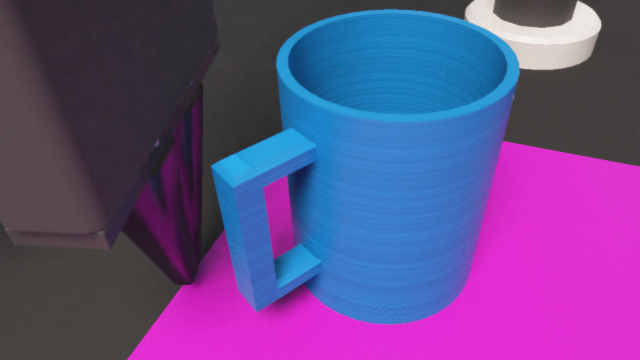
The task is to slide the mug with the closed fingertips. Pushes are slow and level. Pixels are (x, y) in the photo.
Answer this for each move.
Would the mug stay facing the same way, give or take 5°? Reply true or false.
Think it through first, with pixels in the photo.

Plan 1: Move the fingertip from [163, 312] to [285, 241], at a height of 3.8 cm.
Center of mass: [374, 187]
The line of the push goes through the center of mass.
That leaves almost no lever to turn it.
Answer: true
